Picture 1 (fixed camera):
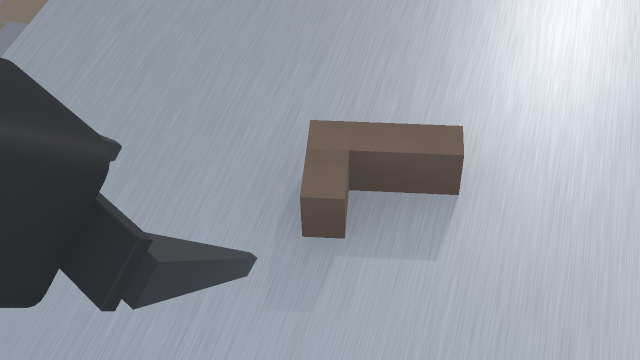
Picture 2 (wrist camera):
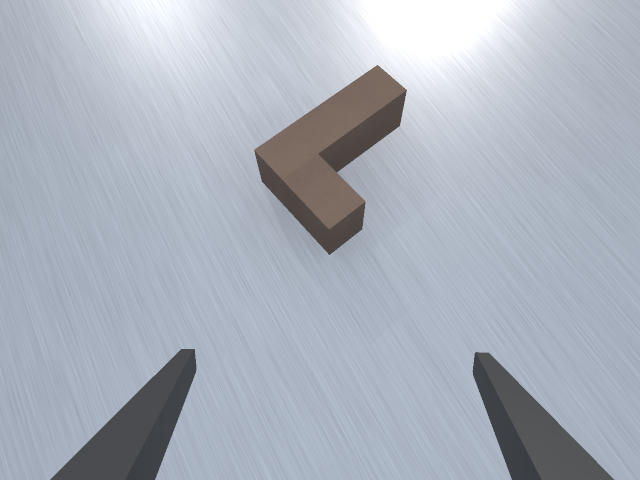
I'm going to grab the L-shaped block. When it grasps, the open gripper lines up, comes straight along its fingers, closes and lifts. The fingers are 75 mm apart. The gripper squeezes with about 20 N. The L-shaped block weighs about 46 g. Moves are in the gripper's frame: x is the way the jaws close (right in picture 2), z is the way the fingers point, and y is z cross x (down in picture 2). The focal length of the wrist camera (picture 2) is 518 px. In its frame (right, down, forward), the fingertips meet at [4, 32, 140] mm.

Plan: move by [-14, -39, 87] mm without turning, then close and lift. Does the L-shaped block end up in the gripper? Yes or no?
No

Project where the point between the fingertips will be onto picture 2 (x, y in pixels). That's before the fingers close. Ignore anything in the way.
[300, 151]

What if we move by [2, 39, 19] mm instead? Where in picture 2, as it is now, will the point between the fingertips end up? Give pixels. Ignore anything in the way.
[340, 426]

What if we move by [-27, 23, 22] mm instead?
[250, 379]

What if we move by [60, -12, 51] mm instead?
[504, 249]

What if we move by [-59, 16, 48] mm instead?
[173, 319]

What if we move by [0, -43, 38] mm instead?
[334, 169]

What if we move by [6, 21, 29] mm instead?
[350, 363]
